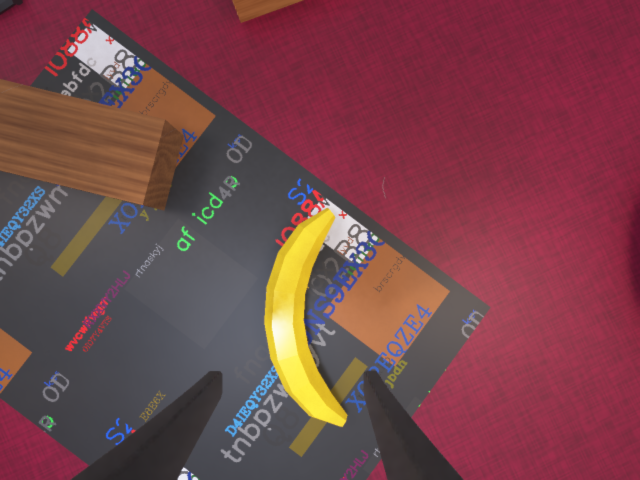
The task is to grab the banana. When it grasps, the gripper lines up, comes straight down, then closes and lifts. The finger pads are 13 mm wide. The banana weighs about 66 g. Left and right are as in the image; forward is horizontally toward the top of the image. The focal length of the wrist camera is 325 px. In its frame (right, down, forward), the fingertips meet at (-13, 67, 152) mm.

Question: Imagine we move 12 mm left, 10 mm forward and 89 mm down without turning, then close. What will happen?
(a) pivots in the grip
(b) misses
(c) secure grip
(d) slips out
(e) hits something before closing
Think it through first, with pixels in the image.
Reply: Open fingertips: (240, 321) and (329, 321)
Their height above the table: 6 mm
Way in: clear.
The fingers overlap it by 18 mm from their tips.
Width at the pads: 29 mm
Once gripped, the pads press on it about 5° from head-on.
Weight: about 66 g
Center of mass: (297, 320), 9 mm horizontally from the middle of where it's gripped
The pads can hold that.
Answer: c

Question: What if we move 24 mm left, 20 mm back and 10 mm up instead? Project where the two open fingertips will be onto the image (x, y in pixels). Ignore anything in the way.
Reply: (160, 440) and (312, 439)

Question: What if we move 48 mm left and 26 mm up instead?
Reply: (77, 411) and (249, 410)
